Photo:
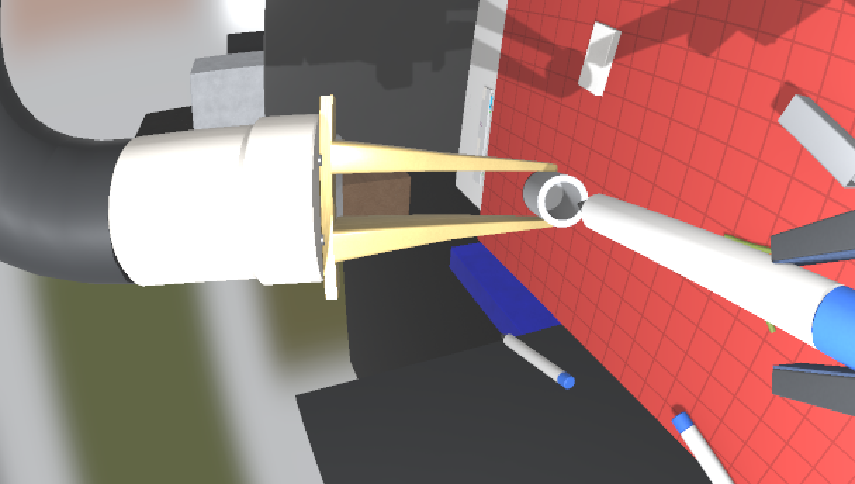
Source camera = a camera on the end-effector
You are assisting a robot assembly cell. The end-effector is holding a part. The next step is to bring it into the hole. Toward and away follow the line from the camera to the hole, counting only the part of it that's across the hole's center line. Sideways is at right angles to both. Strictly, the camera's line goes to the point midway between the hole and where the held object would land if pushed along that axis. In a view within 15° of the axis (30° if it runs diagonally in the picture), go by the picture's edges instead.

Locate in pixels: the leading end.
(578, 204)
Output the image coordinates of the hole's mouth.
(563, 201)
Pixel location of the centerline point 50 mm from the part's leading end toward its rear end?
(643, 231)
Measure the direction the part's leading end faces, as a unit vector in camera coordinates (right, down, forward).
[-0.33, -0.34, 0.88]
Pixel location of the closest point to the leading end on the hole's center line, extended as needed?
(576, 207)
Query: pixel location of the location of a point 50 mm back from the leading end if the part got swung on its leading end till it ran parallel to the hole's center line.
(629, 228)
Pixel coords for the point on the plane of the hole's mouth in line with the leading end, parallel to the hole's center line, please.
(565, 197)
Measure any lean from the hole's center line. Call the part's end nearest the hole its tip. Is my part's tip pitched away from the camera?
No.
